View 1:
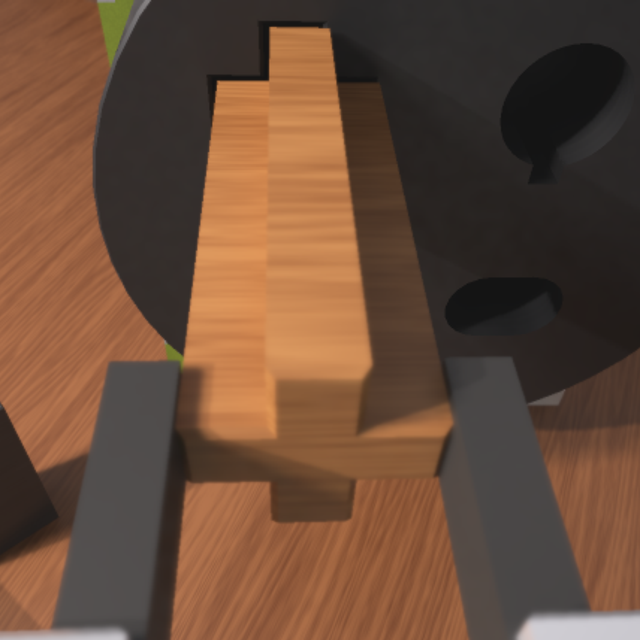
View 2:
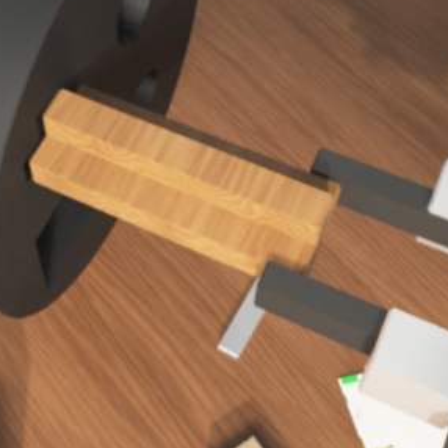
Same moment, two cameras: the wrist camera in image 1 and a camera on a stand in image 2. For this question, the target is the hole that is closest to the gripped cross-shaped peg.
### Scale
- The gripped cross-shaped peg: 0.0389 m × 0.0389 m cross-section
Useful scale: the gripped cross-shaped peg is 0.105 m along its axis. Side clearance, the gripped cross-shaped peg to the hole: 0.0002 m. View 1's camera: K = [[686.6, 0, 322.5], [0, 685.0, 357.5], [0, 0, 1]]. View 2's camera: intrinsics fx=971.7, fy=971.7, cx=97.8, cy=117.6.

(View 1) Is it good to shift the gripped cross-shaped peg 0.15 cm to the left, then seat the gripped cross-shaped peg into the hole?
Yes. It's already straight, so go ahead.

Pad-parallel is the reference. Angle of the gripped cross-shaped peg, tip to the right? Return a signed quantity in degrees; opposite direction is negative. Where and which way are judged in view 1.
0
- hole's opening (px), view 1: (292, 106)
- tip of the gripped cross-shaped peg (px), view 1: (298, 106)
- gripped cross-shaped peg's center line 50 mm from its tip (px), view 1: (304, 229)
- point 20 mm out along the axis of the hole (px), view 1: (294, 149)
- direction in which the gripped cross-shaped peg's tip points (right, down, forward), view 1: [-0.05, -0.74, 0.67]
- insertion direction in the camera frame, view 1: [-0.05, -0.74, 0.67]
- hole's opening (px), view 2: (52, 134)
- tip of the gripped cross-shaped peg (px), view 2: (55, 131)
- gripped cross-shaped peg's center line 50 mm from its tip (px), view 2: (175, 180)
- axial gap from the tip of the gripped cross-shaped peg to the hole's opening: 0.02 cm
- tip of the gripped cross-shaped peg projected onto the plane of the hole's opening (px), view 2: (54, 131)
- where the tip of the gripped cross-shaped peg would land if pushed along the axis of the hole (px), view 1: (298, 105)
